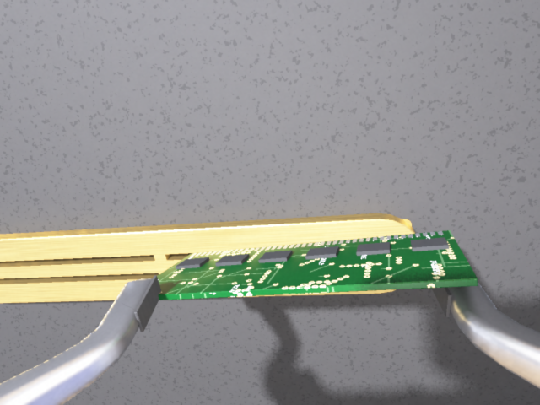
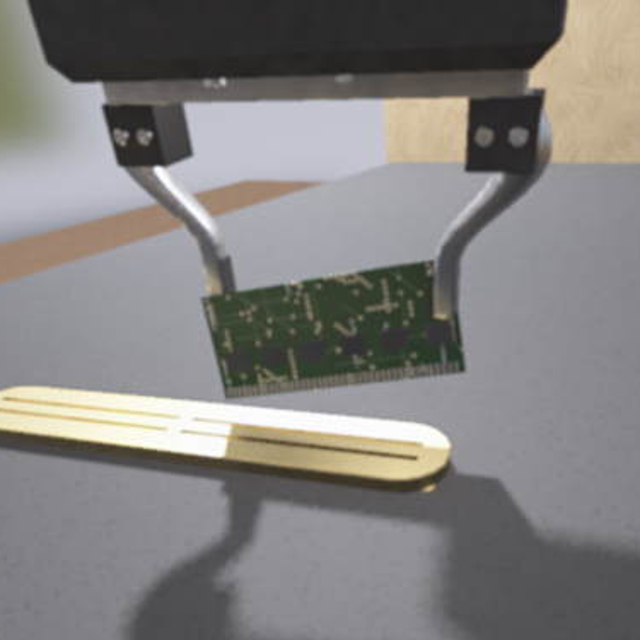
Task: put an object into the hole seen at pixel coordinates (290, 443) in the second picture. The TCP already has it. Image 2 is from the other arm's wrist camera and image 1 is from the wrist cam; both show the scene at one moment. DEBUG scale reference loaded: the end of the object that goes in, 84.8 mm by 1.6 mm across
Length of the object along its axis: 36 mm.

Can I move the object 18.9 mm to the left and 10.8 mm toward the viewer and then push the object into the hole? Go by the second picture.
Not yet. Swing the object's rear end 4° to the right and 15° toward the viewer, pivoting on its leading end. Twist it 6° clockwise, as seen from its rear end. Then make that move, and push it straight in.
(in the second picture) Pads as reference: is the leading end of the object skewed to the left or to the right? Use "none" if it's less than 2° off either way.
Right
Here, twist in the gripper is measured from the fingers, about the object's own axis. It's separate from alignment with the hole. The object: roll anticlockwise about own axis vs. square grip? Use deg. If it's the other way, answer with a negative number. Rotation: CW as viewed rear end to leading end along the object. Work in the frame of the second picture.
5
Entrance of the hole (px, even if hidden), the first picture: [278, 271]
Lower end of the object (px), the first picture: [306, 245]
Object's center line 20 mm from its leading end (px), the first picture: [291, 267]
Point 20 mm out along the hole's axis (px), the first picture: [272, 305]
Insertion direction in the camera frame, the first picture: [0.11, -0.38, 0.92]
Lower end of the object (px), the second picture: [339, 386]
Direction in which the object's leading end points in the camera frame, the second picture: [0.17, 0.95, 0.27]
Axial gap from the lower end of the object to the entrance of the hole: 13.0 mm
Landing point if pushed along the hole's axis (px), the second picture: [343, 419]
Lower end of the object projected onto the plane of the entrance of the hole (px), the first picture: [307, 227]
